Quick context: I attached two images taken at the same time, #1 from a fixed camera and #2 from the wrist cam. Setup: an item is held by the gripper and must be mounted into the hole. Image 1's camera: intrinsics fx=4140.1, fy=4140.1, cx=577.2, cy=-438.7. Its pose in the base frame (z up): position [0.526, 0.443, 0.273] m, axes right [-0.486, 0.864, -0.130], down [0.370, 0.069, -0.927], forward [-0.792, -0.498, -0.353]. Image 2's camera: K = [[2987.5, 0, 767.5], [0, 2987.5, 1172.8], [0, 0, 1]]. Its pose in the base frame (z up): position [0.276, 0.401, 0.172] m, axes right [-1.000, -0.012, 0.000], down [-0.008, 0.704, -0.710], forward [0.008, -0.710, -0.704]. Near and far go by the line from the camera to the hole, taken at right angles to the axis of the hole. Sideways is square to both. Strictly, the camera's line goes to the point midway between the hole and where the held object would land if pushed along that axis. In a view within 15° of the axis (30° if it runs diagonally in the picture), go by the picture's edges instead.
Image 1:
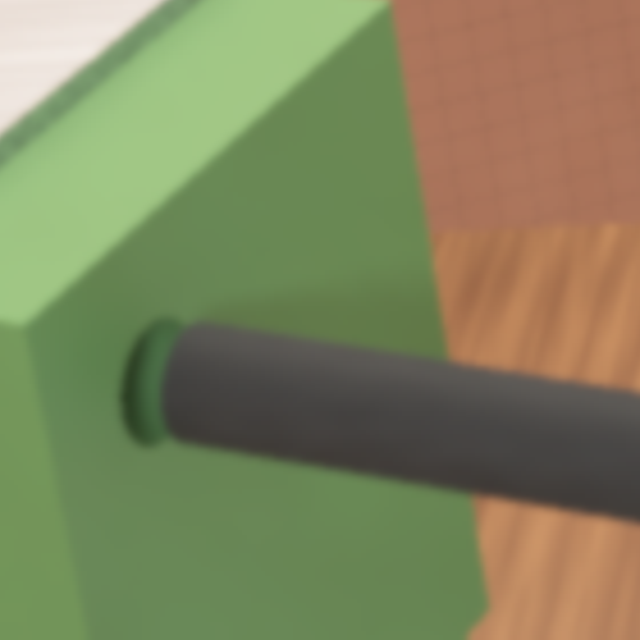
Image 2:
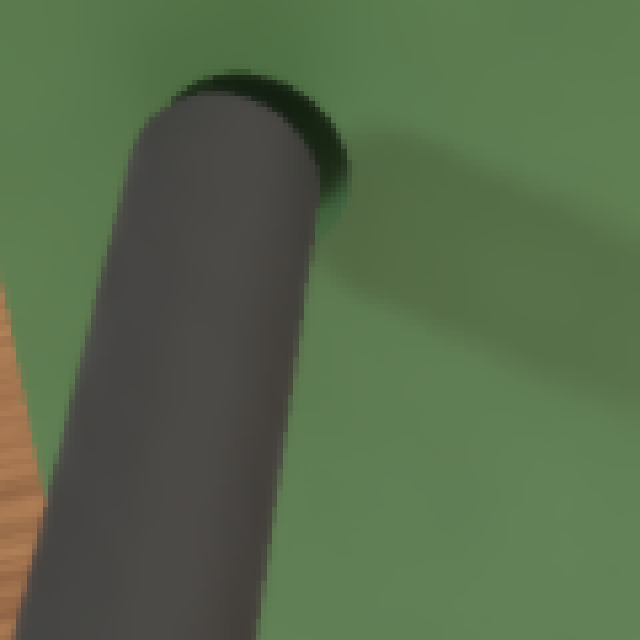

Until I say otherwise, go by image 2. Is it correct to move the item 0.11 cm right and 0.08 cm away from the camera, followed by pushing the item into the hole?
No. Tilt the item's rear end 2° left, pivoting on its leading end. Then make that move, and push it straight in.
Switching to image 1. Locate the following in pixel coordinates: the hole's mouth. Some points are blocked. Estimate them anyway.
[158, 382]
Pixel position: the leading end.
[193, 382]
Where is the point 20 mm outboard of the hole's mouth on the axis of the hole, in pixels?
[369, 423]
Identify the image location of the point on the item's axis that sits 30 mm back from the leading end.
[527, 438]
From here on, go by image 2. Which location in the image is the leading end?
[224, 184]
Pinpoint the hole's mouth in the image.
[250, 168]
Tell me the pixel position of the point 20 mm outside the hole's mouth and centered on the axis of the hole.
[199, 363]
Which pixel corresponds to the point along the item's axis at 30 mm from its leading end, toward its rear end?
[162, 504]
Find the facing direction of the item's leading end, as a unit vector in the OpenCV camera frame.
[-0.04, -0.70, 0.71]
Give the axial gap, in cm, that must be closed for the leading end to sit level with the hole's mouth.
0.41 cm
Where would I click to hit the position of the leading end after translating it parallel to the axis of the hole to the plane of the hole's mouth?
[234, 147]
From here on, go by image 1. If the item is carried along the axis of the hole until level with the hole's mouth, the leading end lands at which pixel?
[150, 374]
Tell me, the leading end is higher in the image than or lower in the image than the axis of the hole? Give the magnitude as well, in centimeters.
Higher, 0.05 cm
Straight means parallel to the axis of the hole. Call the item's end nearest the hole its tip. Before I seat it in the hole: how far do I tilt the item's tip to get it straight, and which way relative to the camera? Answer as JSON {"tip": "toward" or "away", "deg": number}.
{"tip": "away", "deg": 2}
